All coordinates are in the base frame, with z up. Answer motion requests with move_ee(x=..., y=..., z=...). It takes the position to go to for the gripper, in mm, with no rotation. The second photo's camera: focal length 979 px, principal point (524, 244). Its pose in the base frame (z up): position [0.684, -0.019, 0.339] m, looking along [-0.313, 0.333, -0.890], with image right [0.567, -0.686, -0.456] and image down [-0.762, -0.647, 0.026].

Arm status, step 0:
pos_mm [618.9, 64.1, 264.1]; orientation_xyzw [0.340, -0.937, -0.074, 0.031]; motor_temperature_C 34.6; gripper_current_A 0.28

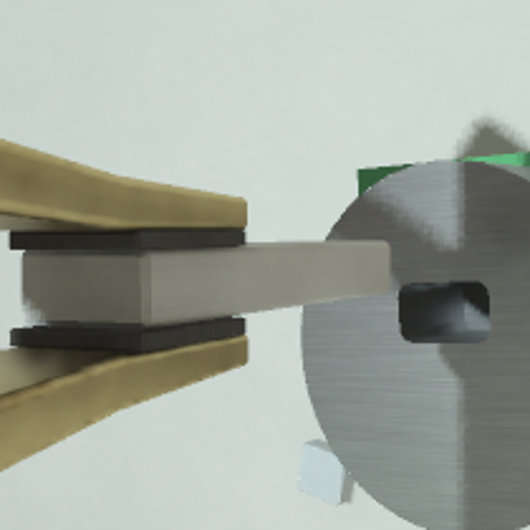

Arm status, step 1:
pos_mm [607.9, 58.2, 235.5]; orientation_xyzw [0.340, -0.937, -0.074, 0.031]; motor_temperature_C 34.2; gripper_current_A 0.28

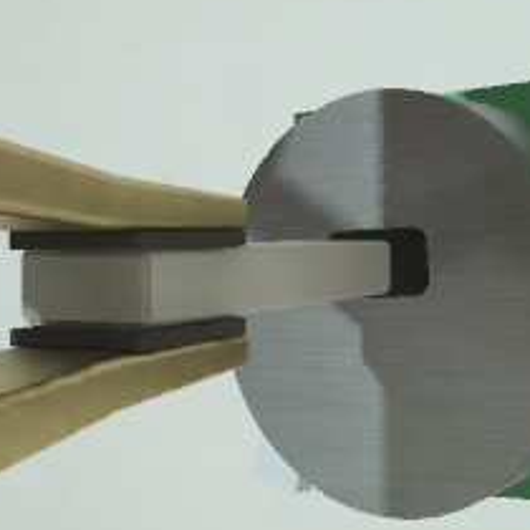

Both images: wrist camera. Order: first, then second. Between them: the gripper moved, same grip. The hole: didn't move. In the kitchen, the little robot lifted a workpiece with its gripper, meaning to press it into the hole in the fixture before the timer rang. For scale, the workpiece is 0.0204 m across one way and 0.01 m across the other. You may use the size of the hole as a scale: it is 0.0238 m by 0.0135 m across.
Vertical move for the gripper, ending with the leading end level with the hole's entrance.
move_ee(x=607.9, y=58.2, z=231.7)
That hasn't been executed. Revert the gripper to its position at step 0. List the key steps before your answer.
Now at [607.9, 58.2, 235.5]
Move by [11.0, 5.9, 28.6]
x: 607.9 + 11.0 = 618.9
y: 58.2 + 5.9 = 64.1
z: 235.5 + 28.6 = 264.1
Answer: move_ee(x=618.9, y=64.1, z=264.1)
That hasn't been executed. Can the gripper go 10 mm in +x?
move_ee(x=617.9, y=58.2, z=235.5)
